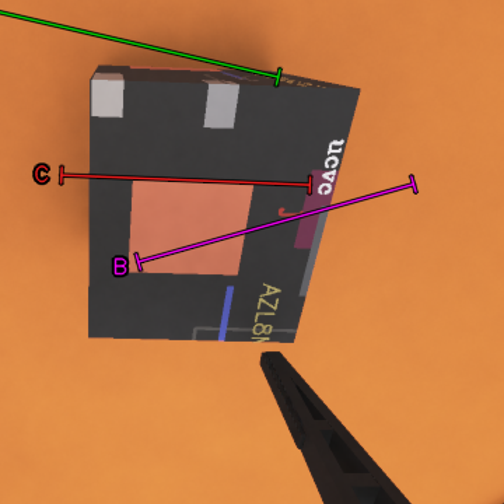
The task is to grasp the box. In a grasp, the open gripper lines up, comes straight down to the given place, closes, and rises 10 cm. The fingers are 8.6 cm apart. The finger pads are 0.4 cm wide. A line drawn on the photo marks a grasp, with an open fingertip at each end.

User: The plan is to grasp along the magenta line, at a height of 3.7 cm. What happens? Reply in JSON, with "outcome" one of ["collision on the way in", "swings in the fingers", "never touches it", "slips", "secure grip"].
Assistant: {"outcome": "collision on the way in"}
